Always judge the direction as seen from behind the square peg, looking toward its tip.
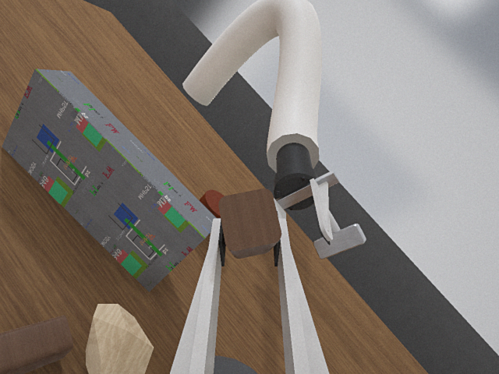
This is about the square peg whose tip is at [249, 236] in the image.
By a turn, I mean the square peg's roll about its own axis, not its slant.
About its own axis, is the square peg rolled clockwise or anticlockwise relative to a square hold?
Anticlockwise
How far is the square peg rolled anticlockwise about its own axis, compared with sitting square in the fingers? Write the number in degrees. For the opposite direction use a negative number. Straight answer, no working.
12
